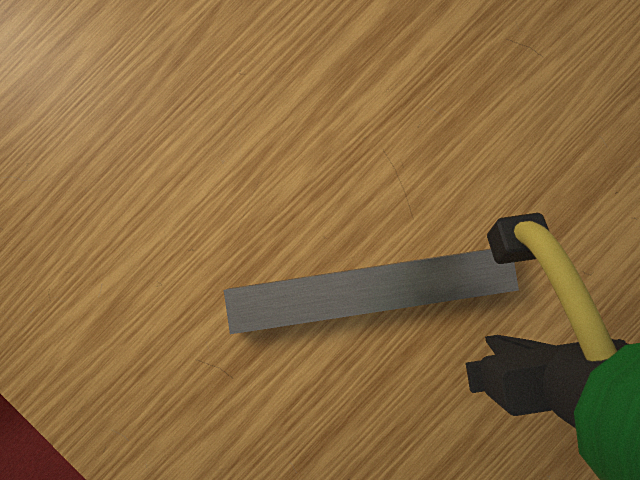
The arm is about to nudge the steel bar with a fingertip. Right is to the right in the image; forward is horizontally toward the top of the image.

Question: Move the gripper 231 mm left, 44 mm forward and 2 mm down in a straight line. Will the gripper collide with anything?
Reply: Yes.
